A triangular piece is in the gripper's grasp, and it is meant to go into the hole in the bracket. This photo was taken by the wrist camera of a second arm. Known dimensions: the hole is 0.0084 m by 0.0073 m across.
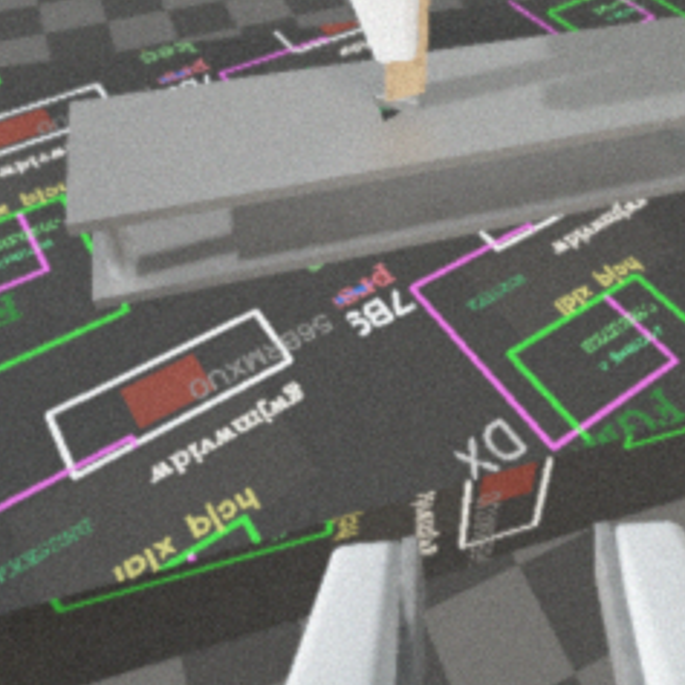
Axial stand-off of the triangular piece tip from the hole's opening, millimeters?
3.2 mm
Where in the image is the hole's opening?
(390, 106)
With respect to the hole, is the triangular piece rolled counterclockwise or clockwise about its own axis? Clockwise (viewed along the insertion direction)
Clockwise
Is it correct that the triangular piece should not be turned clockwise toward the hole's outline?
Yes
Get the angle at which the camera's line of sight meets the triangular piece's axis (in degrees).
52°
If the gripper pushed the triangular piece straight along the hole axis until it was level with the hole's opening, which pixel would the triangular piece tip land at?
(400, 104)
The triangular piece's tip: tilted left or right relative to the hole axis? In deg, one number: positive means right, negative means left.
0
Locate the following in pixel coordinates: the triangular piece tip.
(400, 91)
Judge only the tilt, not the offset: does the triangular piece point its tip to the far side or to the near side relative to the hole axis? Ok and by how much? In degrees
Far side, 1°
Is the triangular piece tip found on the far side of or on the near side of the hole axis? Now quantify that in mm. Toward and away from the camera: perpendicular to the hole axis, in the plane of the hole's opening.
Far side, 0.4 mm
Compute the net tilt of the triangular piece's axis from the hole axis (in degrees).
1°
